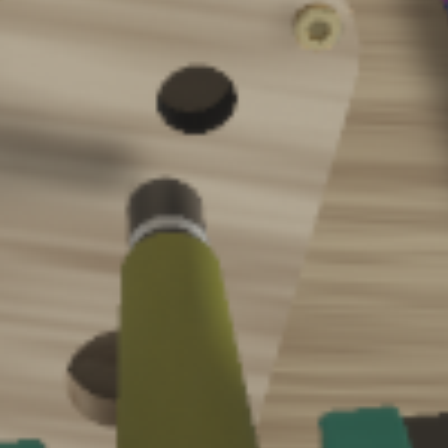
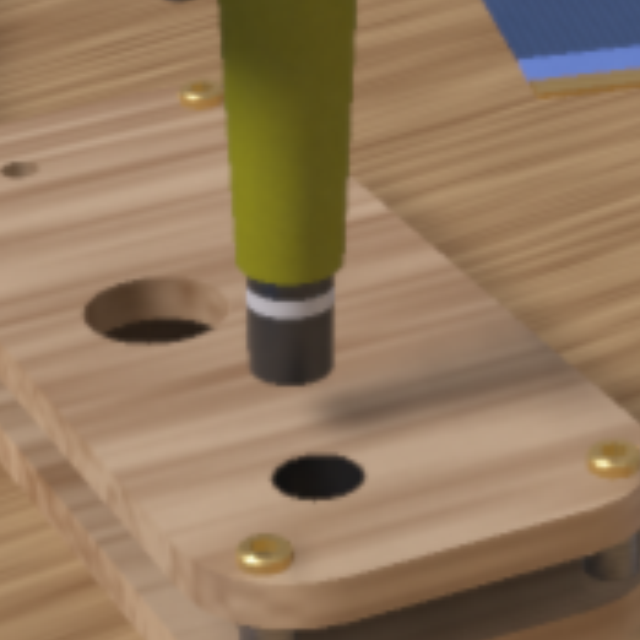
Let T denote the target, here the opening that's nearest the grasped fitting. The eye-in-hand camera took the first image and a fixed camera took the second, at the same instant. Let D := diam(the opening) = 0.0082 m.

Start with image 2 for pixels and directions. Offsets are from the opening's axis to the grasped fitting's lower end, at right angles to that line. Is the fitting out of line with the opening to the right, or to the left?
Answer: left
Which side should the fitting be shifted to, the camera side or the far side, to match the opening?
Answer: The camera side, 9.3 mm.
